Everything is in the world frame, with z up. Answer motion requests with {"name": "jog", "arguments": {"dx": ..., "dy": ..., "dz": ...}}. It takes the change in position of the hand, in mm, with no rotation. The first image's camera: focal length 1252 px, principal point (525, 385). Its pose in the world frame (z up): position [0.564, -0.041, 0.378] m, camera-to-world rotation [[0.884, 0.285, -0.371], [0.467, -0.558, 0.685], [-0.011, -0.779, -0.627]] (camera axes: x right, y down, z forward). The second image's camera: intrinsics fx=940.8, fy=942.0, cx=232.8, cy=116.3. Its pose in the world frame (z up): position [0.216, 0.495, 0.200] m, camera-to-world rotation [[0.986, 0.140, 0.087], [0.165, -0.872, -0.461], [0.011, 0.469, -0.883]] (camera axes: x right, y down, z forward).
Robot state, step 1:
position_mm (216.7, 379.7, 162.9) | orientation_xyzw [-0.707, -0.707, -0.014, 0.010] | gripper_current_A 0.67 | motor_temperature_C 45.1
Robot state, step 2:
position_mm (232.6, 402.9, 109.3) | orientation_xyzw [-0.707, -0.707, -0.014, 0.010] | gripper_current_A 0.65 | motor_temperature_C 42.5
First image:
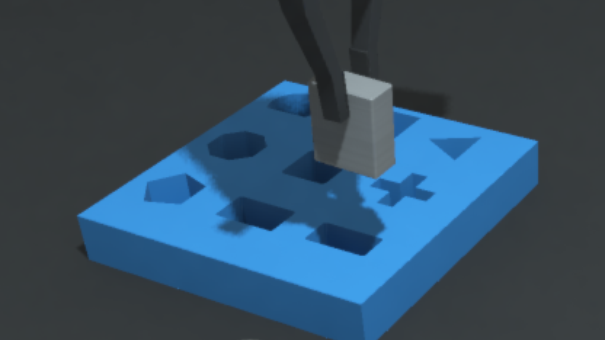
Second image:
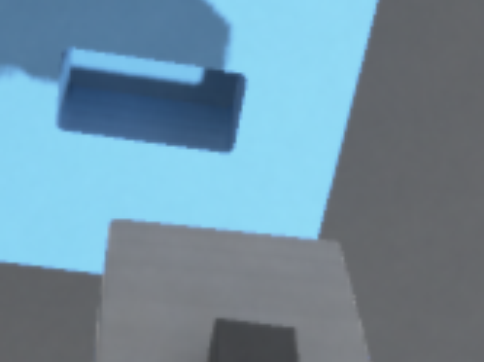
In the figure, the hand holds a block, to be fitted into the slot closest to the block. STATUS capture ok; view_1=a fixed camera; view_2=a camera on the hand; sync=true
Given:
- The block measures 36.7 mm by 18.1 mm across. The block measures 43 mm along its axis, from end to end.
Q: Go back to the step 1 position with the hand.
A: {"name": "jog", "arguments": {"dx": -15.9, "dy": -23.2, "dz": 53.6}}
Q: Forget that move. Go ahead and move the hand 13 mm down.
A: {"name": "jog", "arguments": {"dx": 0.0, "dy": 0.0, "dz": -13.0}}
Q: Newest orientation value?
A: [-0.707, -0.707, -0.014, 0.010]
